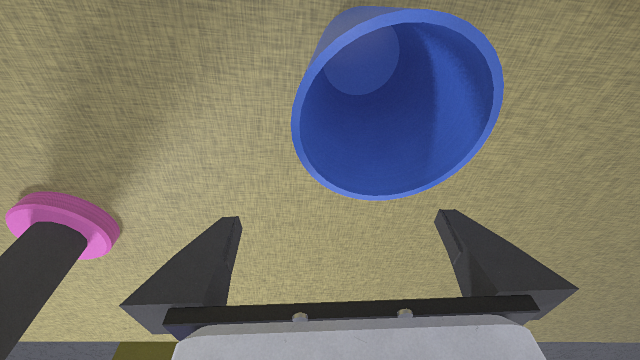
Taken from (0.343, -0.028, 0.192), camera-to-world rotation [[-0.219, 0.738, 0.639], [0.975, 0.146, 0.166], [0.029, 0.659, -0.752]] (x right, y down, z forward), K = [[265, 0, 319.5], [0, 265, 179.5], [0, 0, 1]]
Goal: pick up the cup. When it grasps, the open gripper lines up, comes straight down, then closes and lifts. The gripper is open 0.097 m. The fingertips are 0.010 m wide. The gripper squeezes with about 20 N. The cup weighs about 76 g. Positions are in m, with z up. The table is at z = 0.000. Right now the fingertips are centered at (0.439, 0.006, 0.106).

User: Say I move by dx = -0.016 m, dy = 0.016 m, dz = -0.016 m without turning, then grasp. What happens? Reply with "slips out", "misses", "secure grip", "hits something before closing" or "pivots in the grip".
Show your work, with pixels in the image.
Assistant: Open fingertips: (280, 182) and (468, 176)
Their height above the table: 0.091 m
Way in: clear.
The fingers overlap it by 0.007 m from their tips.
They meet a corner or a slope.
That's too steep for friction to hold.
Answer: slips out

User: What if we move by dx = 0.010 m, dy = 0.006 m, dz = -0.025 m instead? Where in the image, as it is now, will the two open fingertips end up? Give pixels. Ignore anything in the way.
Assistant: (259, 202) and (422, 196)

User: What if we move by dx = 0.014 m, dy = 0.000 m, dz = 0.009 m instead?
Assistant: (236, 253) and (428, 247)
